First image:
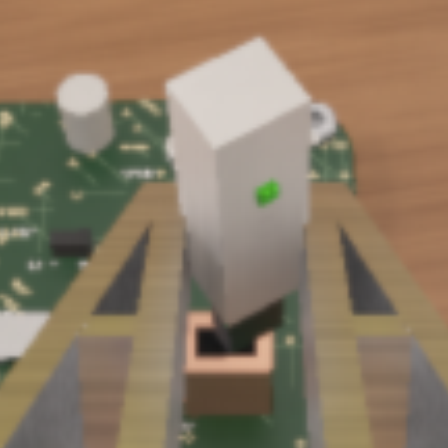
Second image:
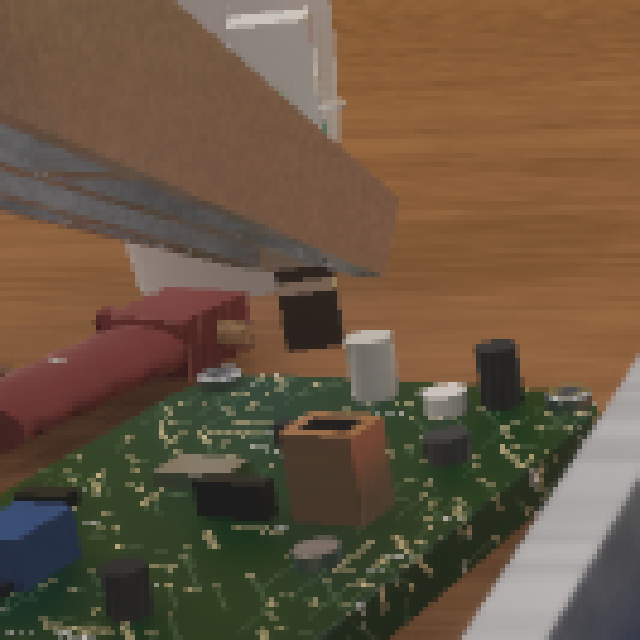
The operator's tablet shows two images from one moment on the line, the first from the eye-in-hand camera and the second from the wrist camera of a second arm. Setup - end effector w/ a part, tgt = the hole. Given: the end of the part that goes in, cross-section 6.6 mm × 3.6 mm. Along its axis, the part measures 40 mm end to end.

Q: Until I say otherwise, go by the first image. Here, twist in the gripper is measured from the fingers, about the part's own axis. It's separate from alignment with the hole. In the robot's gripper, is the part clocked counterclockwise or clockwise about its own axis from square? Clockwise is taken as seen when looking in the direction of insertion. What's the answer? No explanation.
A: counterclockwise
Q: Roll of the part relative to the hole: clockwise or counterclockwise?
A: counterclockwise
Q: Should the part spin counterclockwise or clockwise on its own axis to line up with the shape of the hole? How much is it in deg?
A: clockwise, 31.4°
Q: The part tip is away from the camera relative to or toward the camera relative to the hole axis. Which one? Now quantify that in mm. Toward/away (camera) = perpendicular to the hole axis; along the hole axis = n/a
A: toward, 5.0 mm
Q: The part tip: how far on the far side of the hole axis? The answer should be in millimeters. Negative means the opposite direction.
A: -5.0
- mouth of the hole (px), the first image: [225, 341]
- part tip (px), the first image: [248, 328]
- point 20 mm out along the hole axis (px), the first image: [218, 250]
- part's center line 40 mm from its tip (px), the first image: [238, 93]
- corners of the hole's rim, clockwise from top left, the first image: [195, 327], [255, 326], [256, 356], [195, 357]
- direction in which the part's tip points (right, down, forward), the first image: [0.02, 0.55, 0.83]
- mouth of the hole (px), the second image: [331, 424]
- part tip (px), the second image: [315, 344]
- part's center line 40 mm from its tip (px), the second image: [267, 19]
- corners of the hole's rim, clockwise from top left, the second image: [298, 428], [316, 416], [364, 419], [346, 431]
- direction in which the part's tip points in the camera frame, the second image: [0.08, 0.97, 0.24]
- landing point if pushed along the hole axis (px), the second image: [329, 440]
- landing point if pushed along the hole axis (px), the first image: [251, 379]
